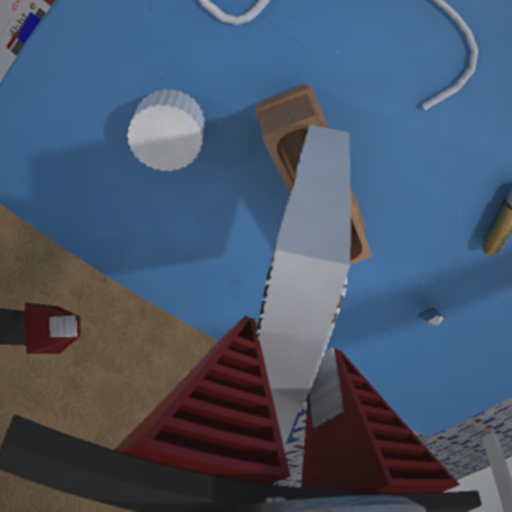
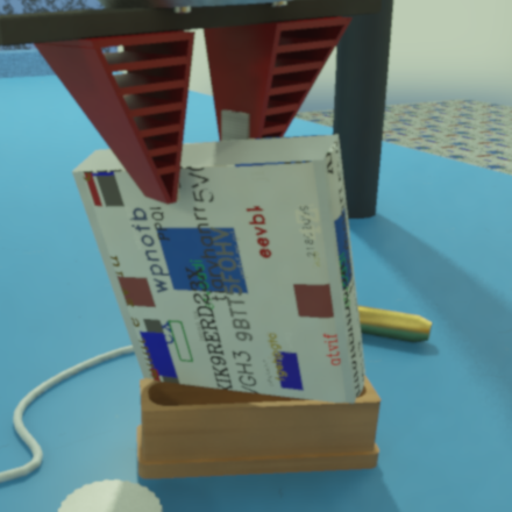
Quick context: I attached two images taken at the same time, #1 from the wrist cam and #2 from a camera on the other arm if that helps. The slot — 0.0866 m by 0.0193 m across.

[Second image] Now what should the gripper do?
Tilt the grasped book's rear end 12° right and 11° away from the camera, pivoting on its leading end. Roll it 31° counterclockwise, as seen from its rear end. Move the grasped book 3 mm right and 8 mm away from the camera. Then slide it straight in.

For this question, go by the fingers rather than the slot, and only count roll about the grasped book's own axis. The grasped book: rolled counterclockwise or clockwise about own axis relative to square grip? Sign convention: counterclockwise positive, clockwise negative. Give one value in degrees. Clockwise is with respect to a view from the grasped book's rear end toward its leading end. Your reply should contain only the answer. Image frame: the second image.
+27

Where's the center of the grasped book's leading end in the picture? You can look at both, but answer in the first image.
(310, 217)

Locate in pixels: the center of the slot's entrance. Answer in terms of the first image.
(324, 204)

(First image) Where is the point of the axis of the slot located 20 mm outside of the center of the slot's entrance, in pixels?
(332, 232)

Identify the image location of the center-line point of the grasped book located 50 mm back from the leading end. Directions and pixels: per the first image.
(298, 288)

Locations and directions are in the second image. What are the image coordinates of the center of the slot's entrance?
(256, 389)

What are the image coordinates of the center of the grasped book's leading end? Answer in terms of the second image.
(249, 375)

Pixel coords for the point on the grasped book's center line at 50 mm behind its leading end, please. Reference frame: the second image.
(223, 264)

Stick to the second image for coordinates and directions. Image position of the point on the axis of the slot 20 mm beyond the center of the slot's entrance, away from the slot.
(259, 344)

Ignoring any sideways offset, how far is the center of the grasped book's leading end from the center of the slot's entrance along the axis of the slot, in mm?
11 mm

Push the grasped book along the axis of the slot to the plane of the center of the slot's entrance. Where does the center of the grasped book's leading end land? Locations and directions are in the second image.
(248, 399)

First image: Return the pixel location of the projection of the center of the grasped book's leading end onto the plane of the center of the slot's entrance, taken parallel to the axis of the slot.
(307, 203)
